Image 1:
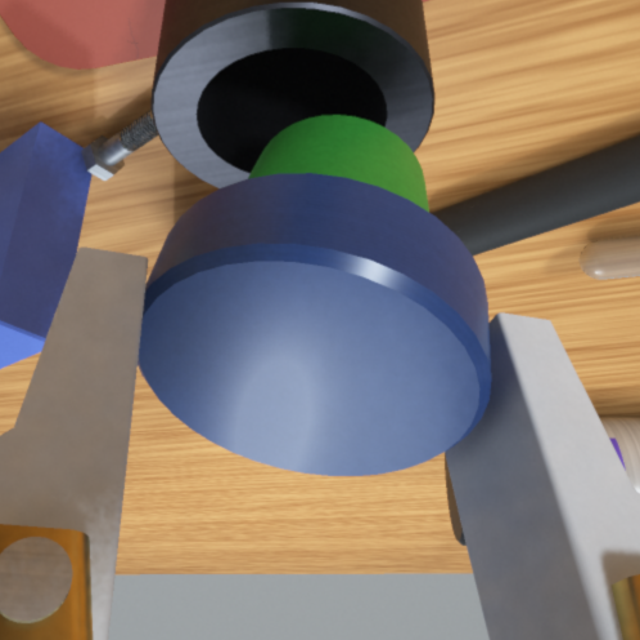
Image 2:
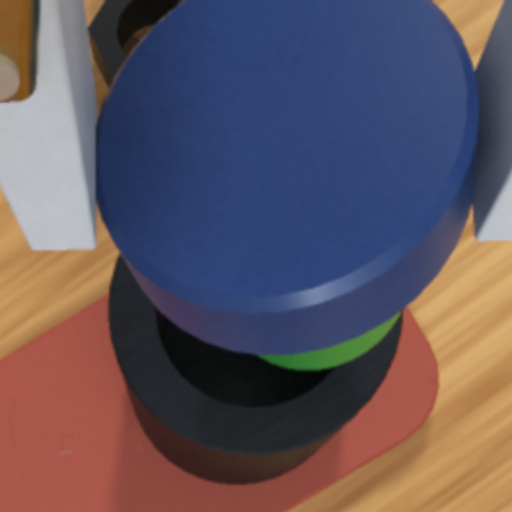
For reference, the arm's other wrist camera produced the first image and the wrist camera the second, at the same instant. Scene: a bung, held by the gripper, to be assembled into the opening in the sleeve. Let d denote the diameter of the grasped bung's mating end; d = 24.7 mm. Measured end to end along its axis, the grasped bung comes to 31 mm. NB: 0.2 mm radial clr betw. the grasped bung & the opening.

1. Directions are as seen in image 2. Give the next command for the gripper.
Tilt the bung's rear end 13° right and 11° down in the image, pivoting on its leading end. Move the bung 6 mm left. Then push it straight in.

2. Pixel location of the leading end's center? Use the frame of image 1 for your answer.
(338, 188)

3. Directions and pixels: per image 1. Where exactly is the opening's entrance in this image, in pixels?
(291, 121)

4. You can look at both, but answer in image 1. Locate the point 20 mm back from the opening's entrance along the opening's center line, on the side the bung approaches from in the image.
(289, 250)

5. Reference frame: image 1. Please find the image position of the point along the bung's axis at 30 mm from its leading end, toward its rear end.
(301, 379)

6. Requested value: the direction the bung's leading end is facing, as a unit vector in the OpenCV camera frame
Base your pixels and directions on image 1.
[0.21, -0.69, 0.70]

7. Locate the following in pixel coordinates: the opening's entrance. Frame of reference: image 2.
(255, 307)

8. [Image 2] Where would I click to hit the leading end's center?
(314, 282)

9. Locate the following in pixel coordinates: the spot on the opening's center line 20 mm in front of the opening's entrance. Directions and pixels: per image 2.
(267, 260)

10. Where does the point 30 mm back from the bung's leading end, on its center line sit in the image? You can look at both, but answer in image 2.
(274, 129)

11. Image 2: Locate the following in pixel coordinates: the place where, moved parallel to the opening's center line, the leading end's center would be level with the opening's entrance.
(305, 304)

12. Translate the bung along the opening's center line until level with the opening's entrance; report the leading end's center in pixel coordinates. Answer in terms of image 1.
(336, 129)

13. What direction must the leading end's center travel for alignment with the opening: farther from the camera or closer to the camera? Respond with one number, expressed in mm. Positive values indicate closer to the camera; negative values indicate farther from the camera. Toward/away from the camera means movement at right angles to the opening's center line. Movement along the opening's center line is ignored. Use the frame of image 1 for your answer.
2

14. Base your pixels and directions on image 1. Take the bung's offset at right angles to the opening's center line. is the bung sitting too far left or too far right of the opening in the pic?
too far right

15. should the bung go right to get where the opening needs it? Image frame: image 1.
no
